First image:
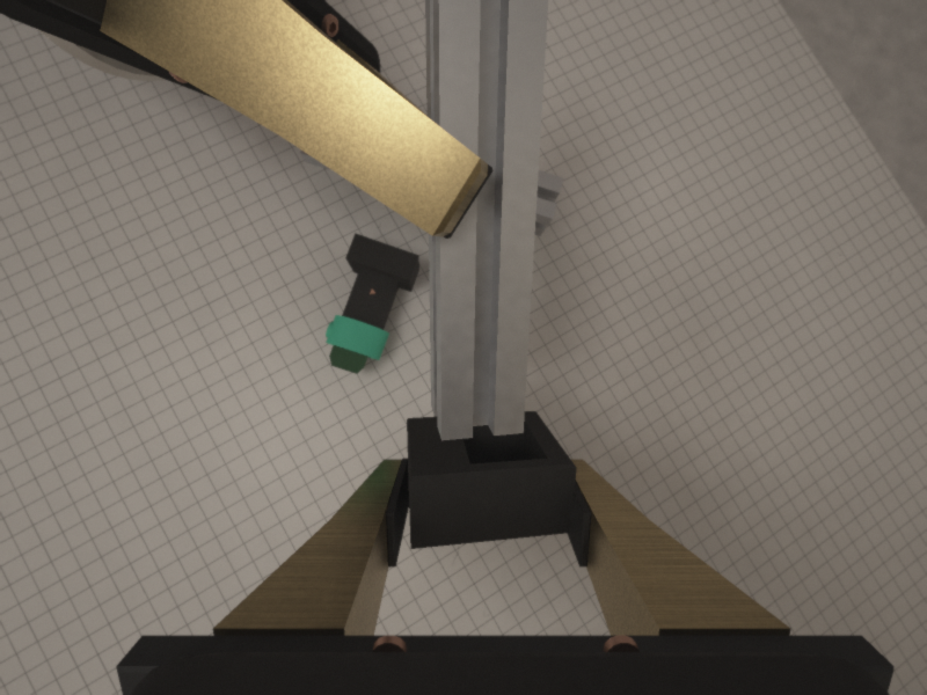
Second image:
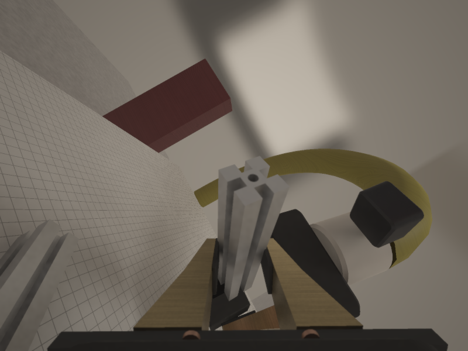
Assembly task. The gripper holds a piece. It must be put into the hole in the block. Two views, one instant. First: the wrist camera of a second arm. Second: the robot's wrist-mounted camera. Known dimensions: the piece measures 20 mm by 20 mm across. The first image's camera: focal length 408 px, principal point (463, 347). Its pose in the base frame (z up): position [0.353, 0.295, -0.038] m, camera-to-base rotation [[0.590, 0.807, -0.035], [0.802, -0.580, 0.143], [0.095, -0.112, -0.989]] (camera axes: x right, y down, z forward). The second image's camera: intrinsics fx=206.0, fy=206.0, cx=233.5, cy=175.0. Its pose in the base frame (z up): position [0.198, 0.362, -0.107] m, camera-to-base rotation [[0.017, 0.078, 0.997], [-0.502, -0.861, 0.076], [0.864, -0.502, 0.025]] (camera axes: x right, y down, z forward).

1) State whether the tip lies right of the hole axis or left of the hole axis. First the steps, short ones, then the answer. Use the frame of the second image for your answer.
Tip at (233, 281), hole at (219, 280)
Gap along the axis ≈ 11.9 mm
Pushed straight in, it lands at (233, 286)
Its miss has a component of 14.0 px right
Scale that way ≈ 1.2 px/mm
Offset = 14.0 / 1.2 = 11.7 mm
So: Right
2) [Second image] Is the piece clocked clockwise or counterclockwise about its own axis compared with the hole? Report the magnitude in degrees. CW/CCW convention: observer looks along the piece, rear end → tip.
3 degrees counterclockwise
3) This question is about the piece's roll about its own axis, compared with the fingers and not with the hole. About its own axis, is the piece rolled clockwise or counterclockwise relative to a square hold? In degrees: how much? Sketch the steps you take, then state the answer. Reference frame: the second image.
Across its tip, its midline runs from (222, 288) to (244, 275)
Square in the fingers, that would run from (221, 281) to (246, 281)
So it's rolled about 29° counterclockwise
So: 29 degrees counterclockwise
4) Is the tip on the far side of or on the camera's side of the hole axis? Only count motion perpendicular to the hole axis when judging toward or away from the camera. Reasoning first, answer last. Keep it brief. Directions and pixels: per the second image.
The second image: tip at (233, 281), hole at (219, 280)
The first image: tip at (473, 418), hole at (500, 441)
Let g be the gap along the axis, d the offset away from the second image's camera, and s the offset to the right in the second image
s ≈ 11.7 mm
In the second image it looks -0.9 mm out along the axis: 0.31 g + 0.95 d - 0.09 s = -0.9
In the first image it looks 5.5 mm out along the axis: 0.87 g - 0.15 d - 0.47 s = 5.5
Solving: g = 12.0 mm, d = -3.8 mm
So: Camera's side
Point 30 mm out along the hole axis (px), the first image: (504, 341)
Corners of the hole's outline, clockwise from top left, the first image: (459, 426), (525, 422), (547, 458), (470, 464)
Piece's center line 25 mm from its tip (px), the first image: (475, 324)
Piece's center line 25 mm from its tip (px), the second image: (236, 269)
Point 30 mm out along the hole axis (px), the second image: (220, 265)
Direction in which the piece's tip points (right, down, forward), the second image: [-0.06, 0.71, 0.70]
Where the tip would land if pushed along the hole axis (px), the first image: (473, 458)
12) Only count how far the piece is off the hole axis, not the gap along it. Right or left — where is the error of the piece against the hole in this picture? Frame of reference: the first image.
Left
